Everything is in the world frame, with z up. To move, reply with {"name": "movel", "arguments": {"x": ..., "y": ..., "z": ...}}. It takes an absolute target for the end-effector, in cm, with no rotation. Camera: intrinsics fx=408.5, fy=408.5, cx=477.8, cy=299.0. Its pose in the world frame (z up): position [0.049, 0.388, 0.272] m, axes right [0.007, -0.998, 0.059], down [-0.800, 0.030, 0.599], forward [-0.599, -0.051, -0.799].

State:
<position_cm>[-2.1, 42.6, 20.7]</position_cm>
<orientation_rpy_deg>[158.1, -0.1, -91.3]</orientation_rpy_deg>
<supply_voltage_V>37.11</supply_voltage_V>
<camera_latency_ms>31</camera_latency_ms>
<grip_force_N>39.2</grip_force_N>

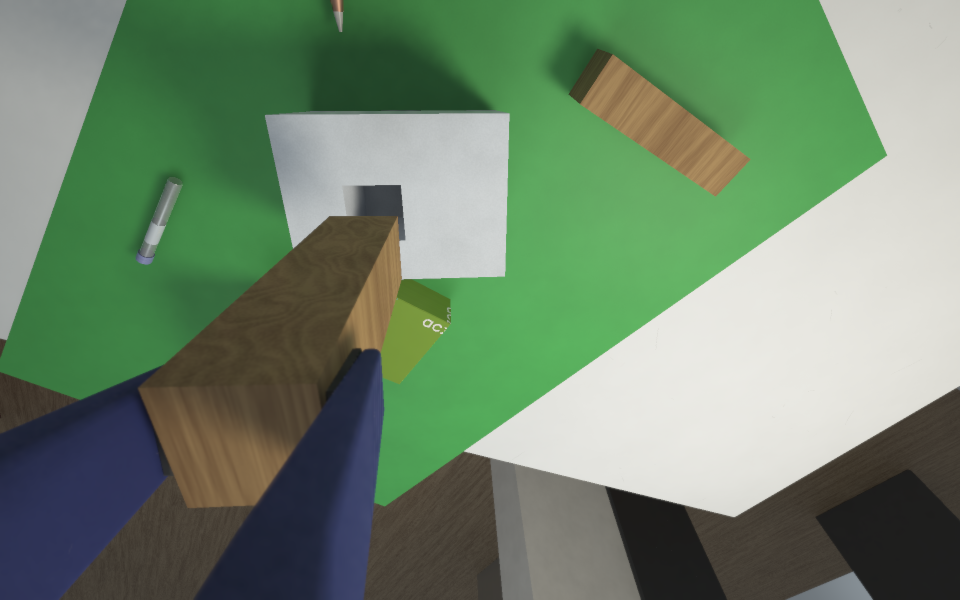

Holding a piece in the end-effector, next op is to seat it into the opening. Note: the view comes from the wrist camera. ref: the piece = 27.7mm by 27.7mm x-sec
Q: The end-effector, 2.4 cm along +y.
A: {"name": "movel", "arguments": {"x": -2.1, "y": 45.0, "z": 20.7}}
